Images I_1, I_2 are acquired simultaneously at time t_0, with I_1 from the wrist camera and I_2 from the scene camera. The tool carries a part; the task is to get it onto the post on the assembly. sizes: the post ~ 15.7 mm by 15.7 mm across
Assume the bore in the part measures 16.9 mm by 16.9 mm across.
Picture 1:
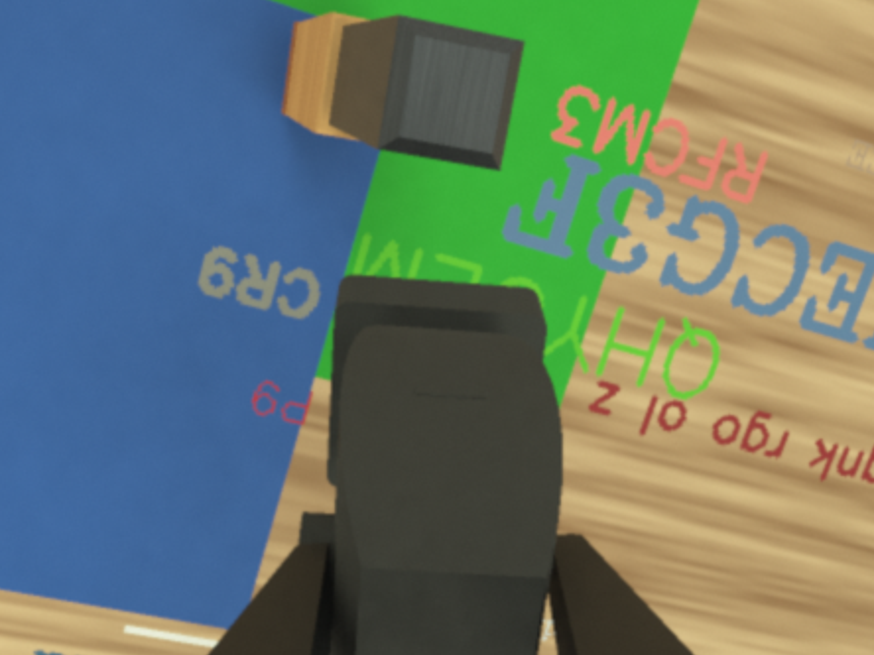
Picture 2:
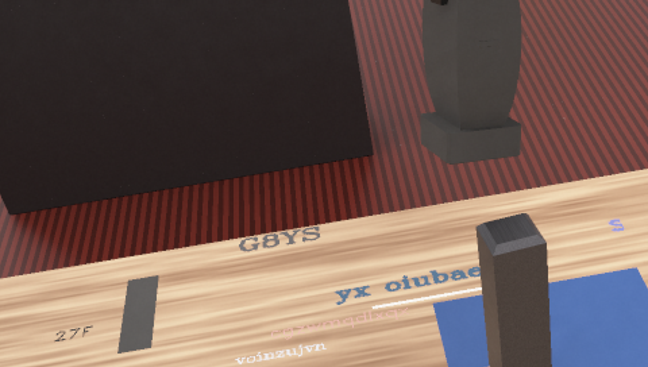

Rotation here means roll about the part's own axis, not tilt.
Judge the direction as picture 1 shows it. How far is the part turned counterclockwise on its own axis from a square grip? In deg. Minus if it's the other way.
-7
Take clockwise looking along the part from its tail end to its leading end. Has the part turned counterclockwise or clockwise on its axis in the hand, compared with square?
Clockwise
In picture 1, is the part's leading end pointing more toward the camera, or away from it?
Away
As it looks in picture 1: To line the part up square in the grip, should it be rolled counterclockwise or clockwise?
Counterclockwise
